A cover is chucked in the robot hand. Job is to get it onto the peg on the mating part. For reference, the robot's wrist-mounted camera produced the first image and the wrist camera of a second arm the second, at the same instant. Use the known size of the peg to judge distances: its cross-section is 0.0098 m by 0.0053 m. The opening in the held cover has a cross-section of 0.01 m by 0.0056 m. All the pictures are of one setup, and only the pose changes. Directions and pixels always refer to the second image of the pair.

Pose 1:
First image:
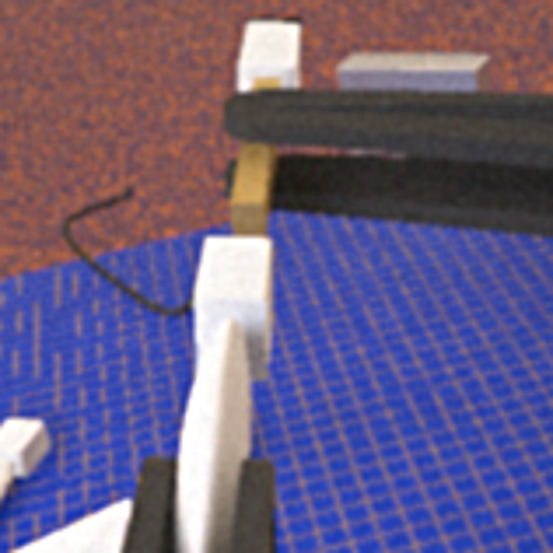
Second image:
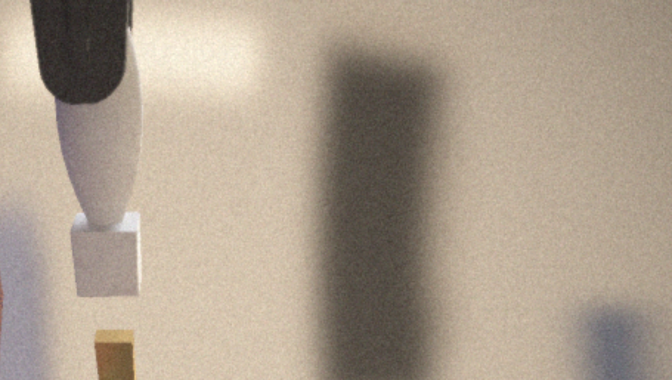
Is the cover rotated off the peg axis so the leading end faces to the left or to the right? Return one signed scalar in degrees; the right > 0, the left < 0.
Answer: 0.0

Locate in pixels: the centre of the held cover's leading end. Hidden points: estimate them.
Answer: (110,285)

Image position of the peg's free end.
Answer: (114,336)

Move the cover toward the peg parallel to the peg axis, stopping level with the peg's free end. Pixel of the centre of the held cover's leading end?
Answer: (114,336)

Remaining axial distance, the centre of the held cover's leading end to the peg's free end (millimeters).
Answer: 15 mm

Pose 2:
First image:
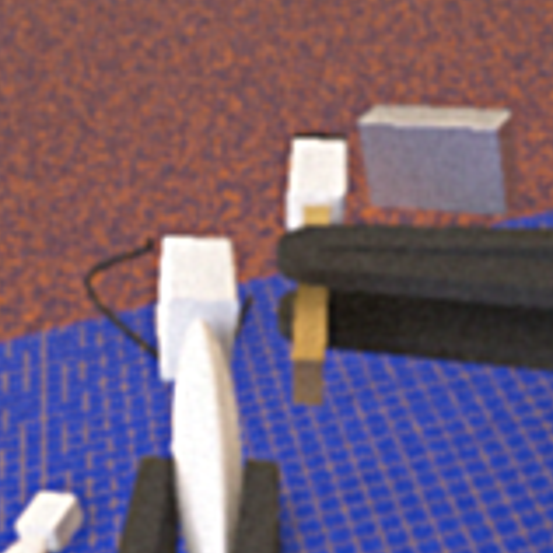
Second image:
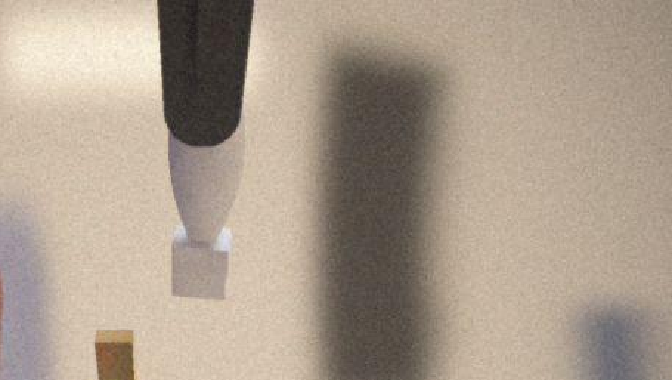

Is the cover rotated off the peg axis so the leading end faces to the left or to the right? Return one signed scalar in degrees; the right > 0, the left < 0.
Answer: 0.0

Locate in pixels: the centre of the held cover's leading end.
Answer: (199,287)

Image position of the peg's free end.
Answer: (114,336)

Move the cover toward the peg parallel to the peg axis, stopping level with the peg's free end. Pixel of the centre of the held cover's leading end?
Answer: (199,297)

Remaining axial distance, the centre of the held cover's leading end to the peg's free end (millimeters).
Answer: 4 mm

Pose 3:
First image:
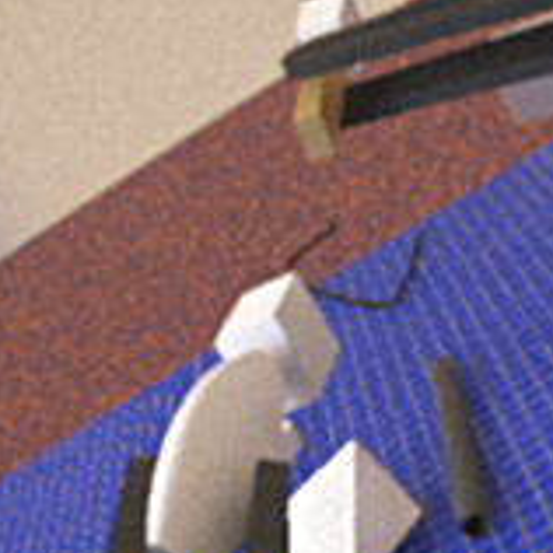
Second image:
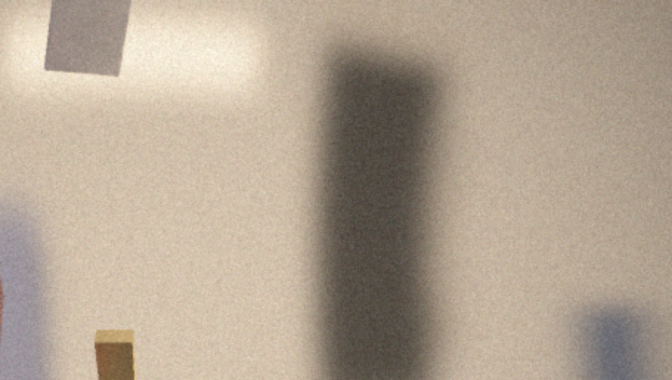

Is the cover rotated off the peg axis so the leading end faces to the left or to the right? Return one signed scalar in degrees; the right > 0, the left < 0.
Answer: -9.9

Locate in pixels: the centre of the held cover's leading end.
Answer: (81,70)

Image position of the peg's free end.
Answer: (114,336)

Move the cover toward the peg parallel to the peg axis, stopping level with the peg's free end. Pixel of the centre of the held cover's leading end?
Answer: (102,335)

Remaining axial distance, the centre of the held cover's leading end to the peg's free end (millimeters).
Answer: 66 mm

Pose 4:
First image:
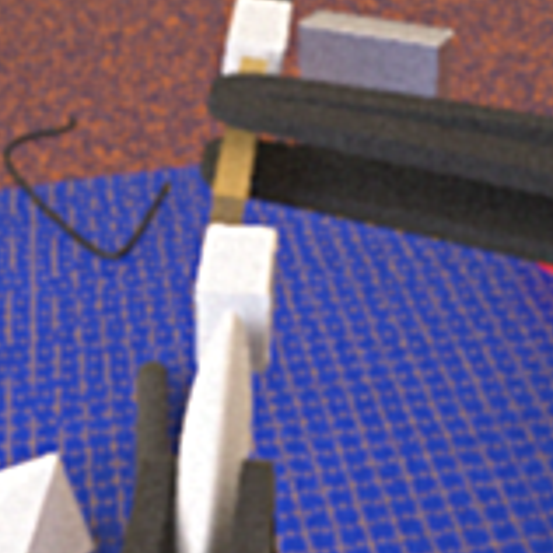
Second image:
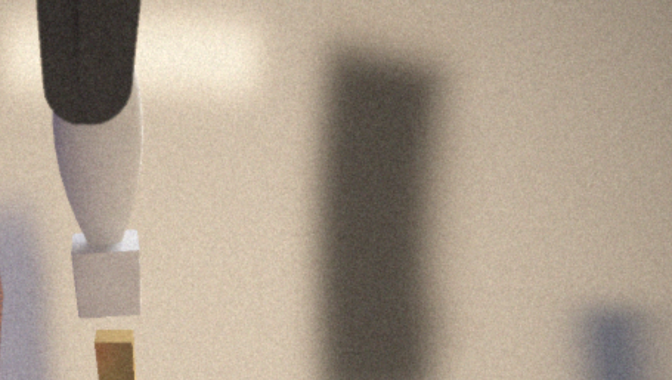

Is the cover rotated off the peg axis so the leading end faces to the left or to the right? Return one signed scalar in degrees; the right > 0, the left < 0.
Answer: 0.0

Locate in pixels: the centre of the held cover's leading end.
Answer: (109,305)

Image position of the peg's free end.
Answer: (114,336)

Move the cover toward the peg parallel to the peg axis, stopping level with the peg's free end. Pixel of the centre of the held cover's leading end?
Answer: (113,345)

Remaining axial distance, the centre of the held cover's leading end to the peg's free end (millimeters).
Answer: 12 mm
